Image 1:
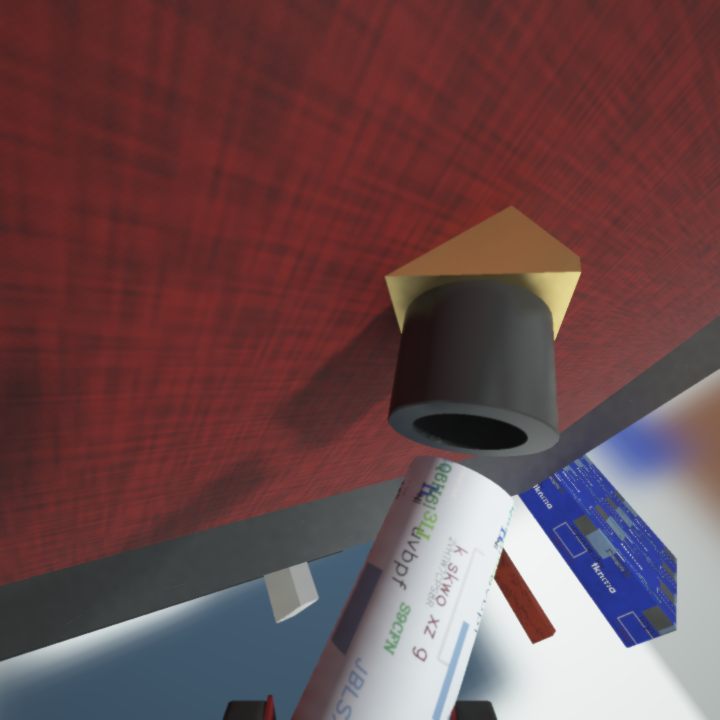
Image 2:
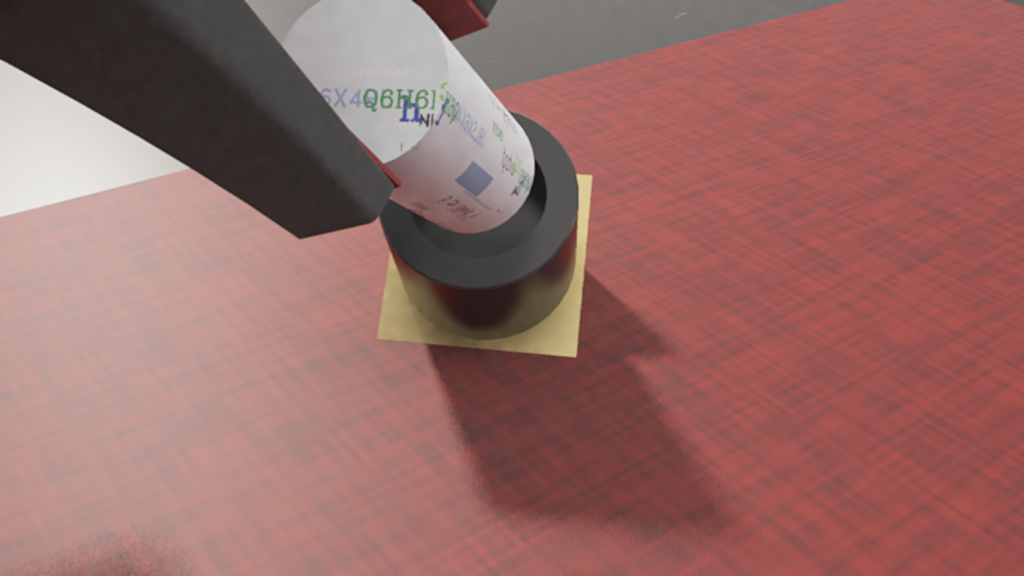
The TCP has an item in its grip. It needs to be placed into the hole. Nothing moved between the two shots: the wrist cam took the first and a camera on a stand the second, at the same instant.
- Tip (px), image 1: (460, 484)
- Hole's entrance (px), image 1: (467, 433)
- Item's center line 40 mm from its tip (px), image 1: (382, 684)
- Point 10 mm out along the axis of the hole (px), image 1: (464, 474)
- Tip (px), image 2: (470, 168)
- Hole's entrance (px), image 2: (477, 194)
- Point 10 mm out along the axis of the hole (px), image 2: (474, 171)
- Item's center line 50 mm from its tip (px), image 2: (384, 98)
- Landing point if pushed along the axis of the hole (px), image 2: (475, 197)
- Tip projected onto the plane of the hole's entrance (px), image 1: (463, 432)
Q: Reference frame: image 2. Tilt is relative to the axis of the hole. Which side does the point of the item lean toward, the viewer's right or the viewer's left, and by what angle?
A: The viewer's right, 12°
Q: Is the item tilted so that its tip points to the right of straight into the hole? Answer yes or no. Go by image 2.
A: yes
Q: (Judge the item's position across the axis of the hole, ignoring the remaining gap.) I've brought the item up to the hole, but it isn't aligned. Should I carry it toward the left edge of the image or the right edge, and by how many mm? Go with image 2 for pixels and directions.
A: The right edge, 1 mm
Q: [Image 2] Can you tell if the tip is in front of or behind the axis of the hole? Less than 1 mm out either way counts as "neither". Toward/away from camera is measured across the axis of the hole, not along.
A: neither
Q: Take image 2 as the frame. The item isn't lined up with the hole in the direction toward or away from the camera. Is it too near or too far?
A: Too near
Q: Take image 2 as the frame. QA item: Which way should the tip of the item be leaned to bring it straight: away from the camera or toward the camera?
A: The tip should be leaned 14° toward the camera.
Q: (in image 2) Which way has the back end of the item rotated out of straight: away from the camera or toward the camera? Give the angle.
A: Toward the camera, 14°
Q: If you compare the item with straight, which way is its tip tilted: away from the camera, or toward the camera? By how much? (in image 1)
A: Away from the camera, 8 degrees
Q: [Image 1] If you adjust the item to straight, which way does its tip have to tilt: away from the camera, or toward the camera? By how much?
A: Toward the camera, 8 degrees
